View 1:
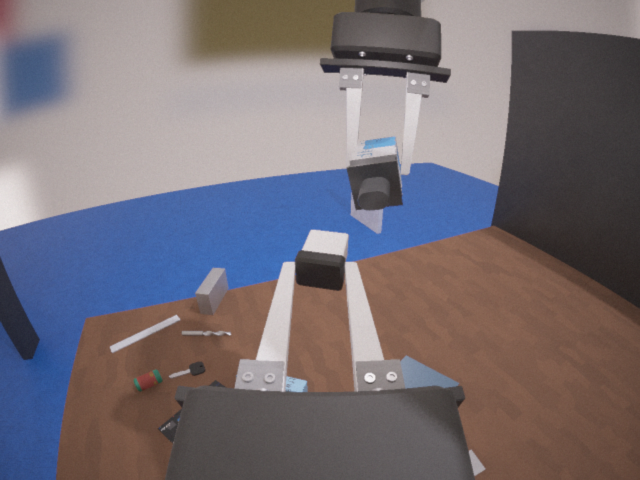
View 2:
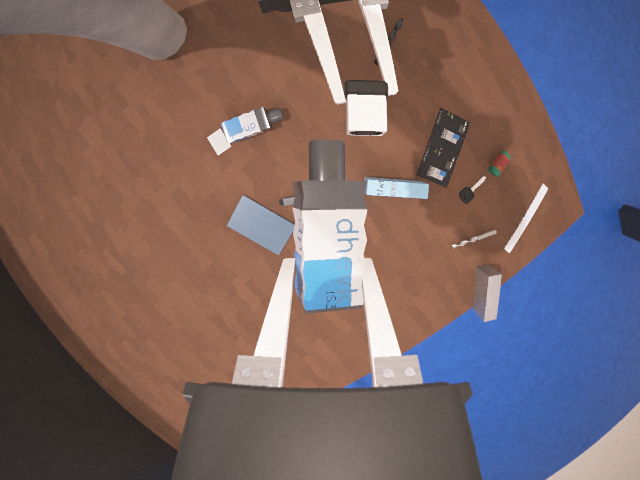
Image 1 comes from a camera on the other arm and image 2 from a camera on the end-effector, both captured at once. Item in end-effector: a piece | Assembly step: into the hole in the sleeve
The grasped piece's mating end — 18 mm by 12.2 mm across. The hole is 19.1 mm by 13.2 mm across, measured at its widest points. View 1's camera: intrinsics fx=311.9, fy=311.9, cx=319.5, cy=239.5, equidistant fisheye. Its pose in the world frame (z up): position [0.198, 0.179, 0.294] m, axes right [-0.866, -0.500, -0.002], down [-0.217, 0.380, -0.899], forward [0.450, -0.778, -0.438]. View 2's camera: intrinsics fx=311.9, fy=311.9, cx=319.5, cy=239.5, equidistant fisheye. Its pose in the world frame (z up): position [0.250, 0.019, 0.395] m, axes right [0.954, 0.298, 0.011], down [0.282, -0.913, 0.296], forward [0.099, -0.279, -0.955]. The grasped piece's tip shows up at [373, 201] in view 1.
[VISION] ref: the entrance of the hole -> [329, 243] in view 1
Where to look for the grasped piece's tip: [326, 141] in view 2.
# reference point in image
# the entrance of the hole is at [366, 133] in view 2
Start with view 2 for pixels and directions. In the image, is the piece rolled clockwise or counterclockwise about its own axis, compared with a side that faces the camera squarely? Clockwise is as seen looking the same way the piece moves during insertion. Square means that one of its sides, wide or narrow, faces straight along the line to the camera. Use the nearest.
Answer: clockwise
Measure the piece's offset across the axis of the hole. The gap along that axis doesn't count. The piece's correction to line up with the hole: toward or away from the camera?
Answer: Away
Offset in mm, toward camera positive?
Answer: 26.9 mm
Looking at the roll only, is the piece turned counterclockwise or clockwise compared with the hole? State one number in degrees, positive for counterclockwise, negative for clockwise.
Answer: -14.2
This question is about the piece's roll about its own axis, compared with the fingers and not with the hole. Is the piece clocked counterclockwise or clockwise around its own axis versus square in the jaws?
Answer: clockwise
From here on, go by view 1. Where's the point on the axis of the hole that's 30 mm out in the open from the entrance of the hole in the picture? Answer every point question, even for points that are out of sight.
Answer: [337, 217]
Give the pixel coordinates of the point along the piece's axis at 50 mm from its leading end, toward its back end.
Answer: [377, 169]
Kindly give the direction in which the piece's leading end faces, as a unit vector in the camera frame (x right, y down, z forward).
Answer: [-0.21, 0.55, -0.81]
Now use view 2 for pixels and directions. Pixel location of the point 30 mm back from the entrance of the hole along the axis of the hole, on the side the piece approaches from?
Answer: [366, 184]
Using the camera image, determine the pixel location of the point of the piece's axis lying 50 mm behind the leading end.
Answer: [327, 241]
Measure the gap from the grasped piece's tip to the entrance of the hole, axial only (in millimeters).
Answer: 9.4 mm
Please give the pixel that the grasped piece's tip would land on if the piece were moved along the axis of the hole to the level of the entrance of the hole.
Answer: [326, 123]
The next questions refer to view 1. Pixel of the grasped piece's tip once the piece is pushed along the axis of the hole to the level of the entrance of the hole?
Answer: [372, 209]
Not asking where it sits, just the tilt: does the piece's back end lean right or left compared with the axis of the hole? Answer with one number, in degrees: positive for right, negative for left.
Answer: 0.0
